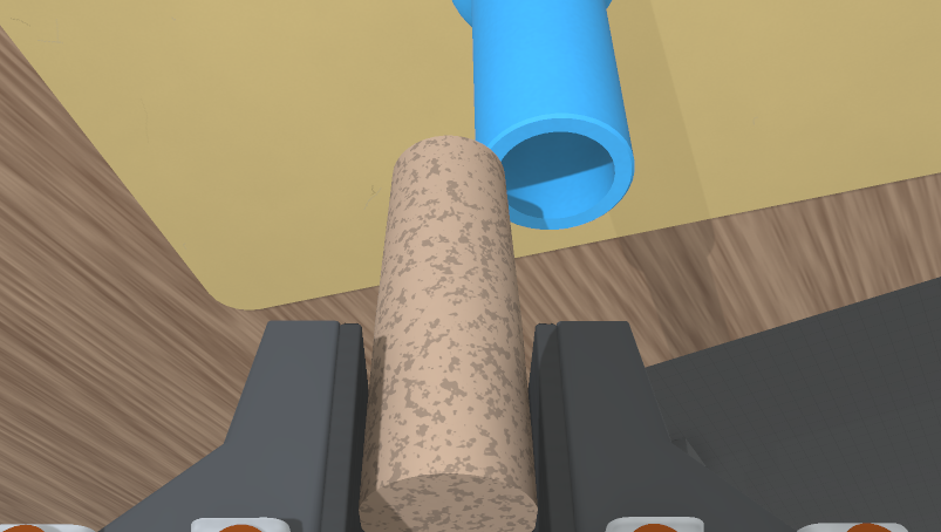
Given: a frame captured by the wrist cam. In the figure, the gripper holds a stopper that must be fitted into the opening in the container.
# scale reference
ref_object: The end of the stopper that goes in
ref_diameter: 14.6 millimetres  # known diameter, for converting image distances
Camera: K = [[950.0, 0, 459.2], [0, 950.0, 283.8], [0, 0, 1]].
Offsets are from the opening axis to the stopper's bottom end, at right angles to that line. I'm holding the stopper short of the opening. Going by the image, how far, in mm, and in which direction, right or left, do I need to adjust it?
12.8 mm, right
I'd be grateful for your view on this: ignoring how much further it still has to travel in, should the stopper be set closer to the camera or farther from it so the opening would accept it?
farther
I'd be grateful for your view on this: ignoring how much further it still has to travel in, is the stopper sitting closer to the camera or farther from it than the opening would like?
closer
